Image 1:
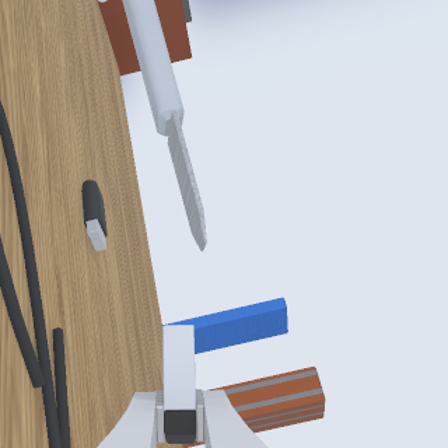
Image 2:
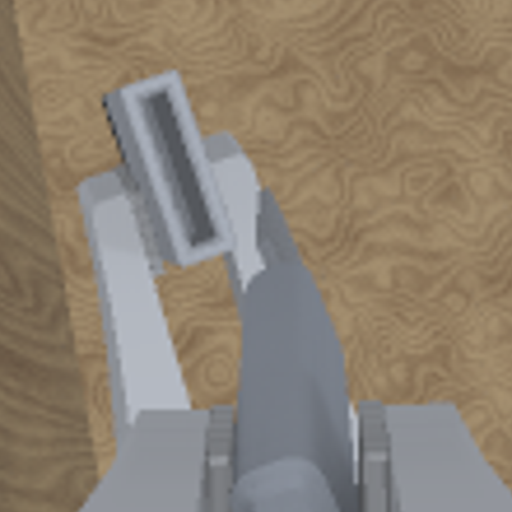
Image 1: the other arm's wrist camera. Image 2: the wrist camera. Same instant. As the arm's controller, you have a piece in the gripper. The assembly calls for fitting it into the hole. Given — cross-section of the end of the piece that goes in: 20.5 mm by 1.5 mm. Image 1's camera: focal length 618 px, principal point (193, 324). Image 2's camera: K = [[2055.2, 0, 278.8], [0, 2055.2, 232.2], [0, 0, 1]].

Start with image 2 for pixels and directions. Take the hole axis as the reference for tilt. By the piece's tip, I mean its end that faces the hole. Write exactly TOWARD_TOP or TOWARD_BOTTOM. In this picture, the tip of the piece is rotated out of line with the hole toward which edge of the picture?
TOWARD_TOP
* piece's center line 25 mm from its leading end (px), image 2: (293, 289)
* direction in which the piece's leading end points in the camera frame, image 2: [0.00, -0.22, 0.98]
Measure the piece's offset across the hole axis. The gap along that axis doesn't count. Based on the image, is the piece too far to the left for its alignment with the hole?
No
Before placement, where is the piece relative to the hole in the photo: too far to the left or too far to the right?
It's too far to the right.
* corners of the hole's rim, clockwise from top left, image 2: (140, 99), (167, 90), (218, 237), (191, 246)
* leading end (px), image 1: (203, 246)
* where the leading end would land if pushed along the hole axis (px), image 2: (262, 239)
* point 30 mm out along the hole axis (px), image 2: (208, 168)
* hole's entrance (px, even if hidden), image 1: (178, 337)
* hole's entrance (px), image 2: (179, 168)
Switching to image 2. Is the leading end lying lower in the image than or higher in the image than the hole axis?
lower
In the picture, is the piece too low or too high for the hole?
It's too low in the picture.
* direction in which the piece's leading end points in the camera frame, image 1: [0.25, 0.96, -0.15]
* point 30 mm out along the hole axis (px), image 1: (176, 249)
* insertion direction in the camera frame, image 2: [-0.18, -0.03, 0.98]
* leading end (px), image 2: (292, 245)
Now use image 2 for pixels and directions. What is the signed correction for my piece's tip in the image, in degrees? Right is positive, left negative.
-10°
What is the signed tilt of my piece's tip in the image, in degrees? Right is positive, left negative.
10°
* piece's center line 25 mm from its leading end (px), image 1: (183, 171)
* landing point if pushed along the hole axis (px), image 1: (206, 323)
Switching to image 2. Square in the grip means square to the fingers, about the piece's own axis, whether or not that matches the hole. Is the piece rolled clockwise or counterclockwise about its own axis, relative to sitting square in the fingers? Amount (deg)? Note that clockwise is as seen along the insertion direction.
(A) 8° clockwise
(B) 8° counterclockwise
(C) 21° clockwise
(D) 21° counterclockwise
D
